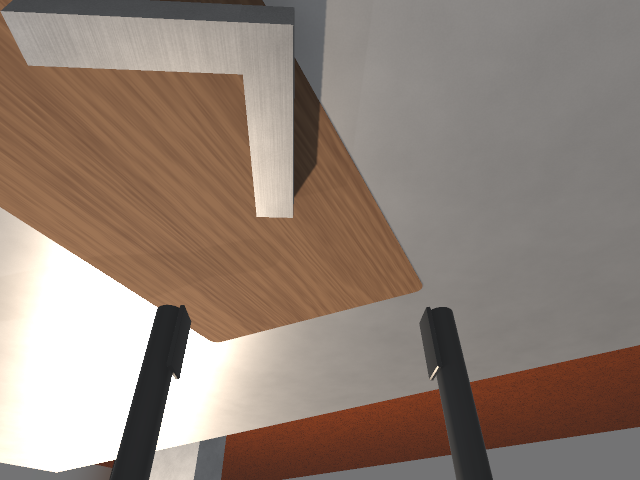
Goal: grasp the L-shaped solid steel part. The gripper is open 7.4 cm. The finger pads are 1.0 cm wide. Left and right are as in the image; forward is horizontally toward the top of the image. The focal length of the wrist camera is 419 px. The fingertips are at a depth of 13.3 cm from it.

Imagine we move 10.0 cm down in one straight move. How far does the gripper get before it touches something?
All the way

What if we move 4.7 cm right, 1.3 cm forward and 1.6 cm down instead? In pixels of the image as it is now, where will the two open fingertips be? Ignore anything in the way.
(338, 245) and (568, 248)

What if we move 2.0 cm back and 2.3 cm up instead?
(189, 410) and (422, 410)

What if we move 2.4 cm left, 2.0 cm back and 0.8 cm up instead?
(127, 363) and (345, 363)

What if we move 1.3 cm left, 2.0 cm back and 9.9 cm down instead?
(209, 159) and (356, 162)
